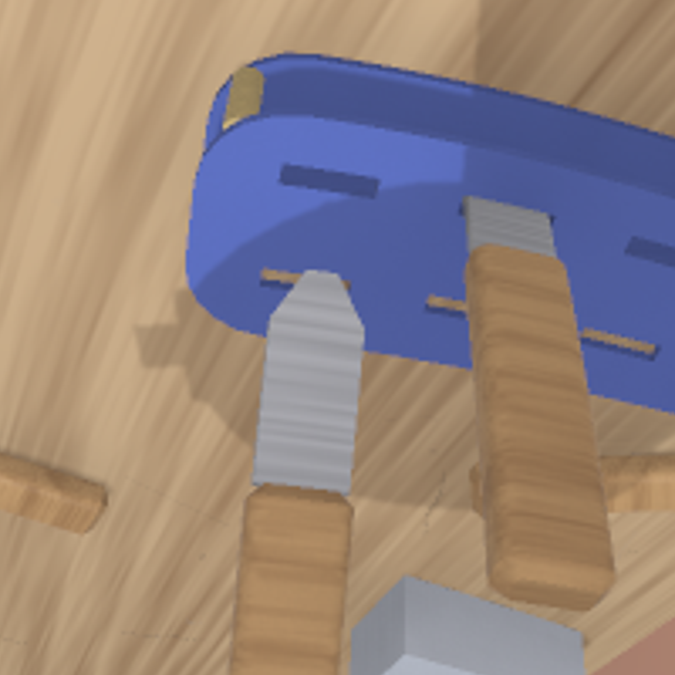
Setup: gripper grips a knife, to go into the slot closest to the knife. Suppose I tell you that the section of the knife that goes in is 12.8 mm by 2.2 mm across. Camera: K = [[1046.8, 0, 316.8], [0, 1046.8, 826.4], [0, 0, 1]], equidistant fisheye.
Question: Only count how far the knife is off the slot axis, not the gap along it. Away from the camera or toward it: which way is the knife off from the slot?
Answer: away
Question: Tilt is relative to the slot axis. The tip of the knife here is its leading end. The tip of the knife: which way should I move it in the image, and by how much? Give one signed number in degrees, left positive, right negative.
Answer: 2.7°
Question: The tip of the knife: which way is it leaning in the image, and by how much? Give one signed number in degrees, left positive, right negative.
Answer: -2.7°
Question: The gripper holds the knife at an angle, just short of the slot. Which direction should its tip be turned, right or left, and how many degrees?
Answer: Left, 2.7 degrees
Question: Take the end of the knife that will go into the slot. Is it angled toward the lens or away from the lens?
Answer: Toward the lens
